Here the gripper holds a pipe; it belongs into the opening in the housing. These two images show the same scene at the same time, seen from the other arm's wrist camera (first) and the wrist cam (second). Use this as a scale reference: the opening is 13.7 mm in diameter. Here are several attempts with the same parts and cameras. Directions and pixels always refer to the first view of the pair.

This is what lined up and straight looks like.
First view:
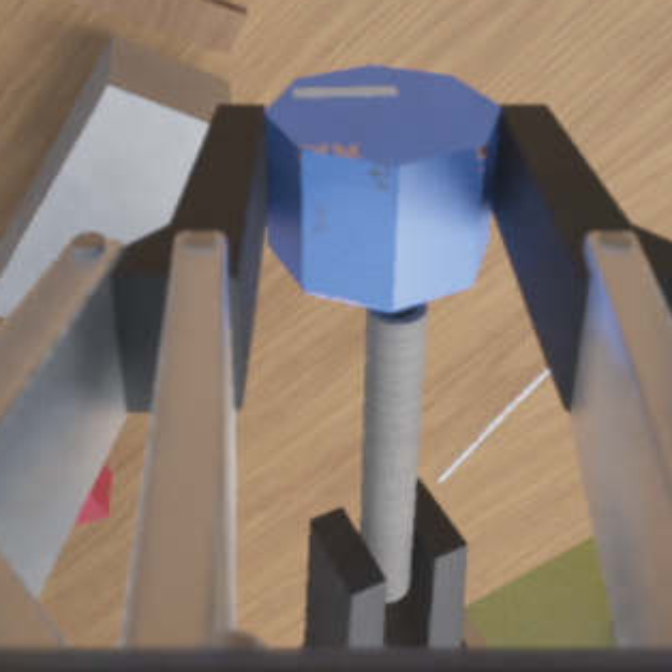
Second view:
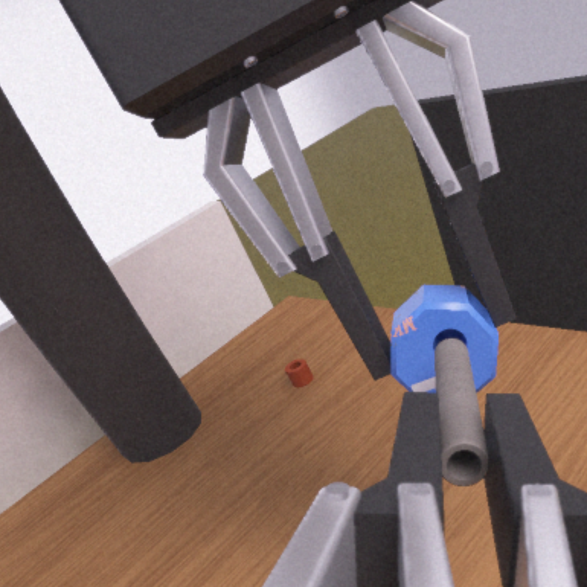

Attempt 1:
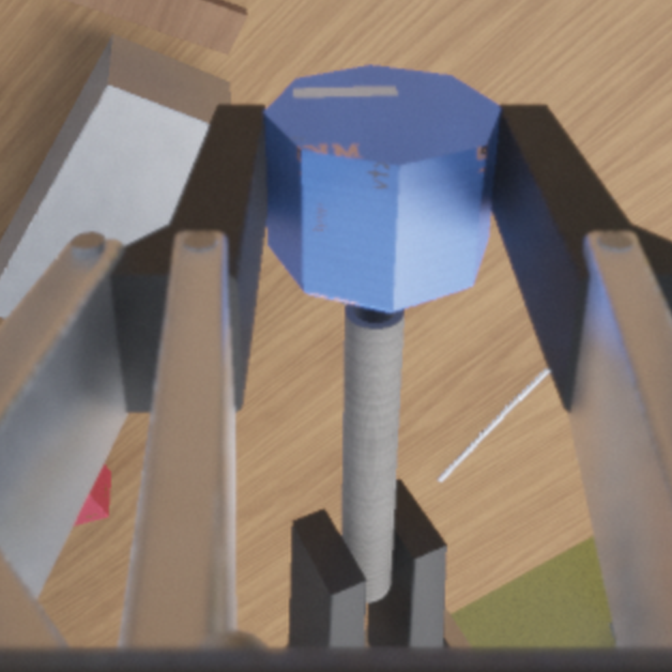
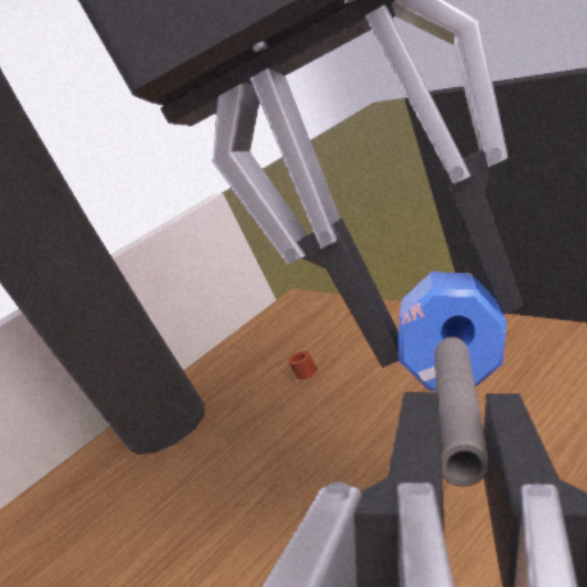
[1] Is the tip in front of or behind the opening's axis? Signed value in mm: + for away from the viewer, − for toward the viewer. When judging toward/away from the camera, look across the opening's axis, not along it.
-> 1.9
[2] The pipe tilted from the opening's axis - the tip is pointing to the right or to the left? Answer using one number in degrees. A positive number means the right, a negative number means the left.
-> 0.0
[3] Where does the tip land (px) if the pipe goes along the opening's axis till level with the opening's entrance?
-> (376, 253)
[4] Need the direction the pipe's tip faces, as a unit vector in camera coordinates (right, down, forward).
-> [0.00, -0.89, -0.45]
